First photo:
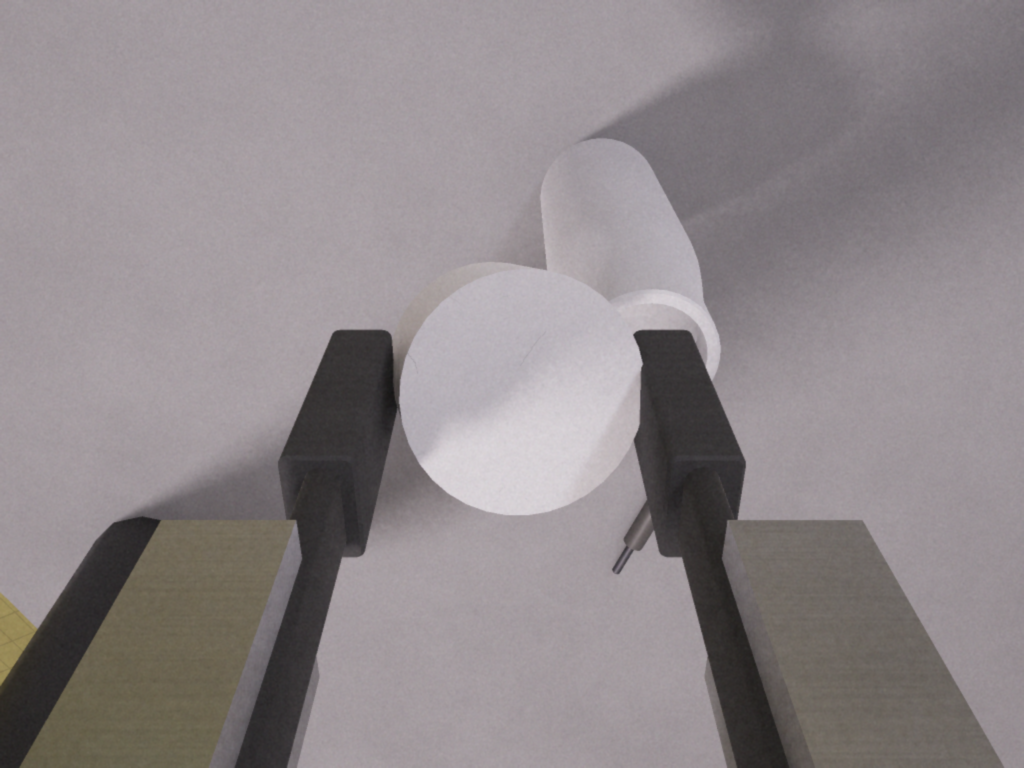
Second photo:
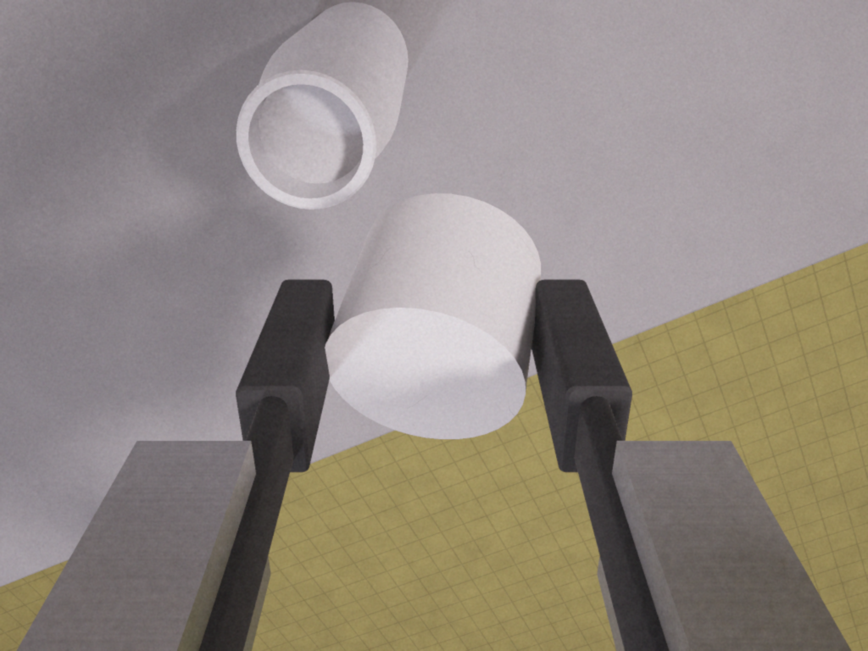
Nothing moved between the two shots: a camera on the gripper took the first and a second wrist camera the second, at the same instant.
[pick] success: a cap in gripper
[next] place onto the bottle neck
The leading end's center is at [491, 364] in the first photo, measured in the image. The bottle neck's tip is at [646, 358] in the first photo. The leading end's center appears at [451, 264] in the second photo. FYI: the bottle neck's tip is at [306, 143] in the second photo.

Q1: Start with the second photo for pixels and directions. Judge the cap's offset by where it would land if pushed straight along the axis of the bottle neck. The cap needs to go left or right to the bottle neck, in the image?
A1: Left
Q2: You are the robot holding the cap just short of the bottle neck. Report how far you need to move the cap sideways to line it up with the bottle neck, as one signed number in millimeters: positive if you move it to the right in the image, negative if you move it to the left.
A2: -38 mm
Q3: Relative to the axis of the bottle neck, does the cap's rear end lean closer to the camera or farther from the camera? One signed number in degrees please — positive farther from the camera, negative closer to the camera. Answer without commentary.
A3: 21
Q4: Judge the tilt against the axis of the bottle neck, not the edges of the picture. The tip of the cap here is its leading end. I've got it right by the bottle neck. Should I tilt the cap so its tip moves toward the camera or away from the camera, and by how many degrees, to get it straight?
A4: Tip away from the camera, 21°
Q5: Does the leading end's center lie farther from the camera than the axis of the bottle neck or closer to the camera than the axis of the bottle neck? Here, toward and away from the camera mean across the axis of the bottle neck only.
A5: farther
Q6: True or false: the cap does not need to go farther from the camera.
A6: True
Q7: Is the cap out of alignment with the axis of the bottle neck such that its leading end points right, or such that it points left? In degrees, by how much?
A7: 6° right
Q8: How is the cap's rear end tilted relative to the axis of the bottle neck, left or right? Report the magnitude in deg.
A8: 6° left
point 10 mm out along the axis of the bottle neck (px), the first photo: [653, 379]
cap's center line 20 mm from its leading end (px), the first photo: [511, 382]
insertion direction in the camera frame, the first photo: [0.00, -0.48, 0.88]
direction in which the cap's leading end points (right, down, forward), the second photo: [0.19, -0.73, 0.66]
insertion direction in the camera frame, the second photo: [0.00, -0.48, 0.88]
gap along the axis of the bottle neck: 35 mm
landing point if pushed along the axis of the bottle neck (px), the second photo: [448, 209]
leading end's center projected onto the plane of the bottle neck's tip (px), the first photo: [494, 291]
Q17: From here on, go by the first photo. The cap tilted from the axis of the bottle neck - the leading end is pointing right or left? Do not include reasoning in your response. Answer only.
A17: left
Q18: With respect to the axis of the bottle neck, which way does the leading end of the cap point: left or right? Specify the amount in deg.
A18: 14° left
